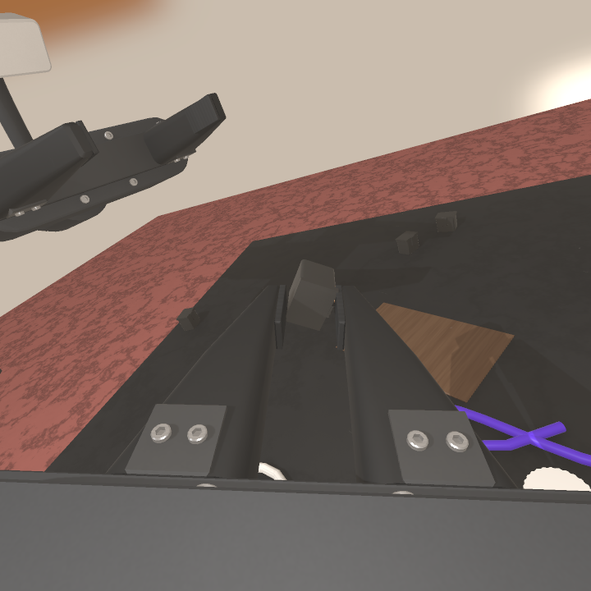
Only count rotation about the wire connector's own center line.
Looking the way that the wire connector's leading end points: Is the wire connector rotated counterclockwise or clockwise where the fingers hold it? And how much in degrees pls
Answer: Clockwise, 20°
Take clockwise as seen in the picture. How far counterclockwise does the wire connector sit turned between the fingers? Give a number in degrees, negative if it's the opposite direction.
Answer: -20
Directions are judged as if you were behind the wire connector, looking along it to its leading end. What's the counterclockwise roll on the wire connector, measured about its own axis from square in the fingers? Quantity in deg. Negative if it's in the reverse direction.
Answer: -20
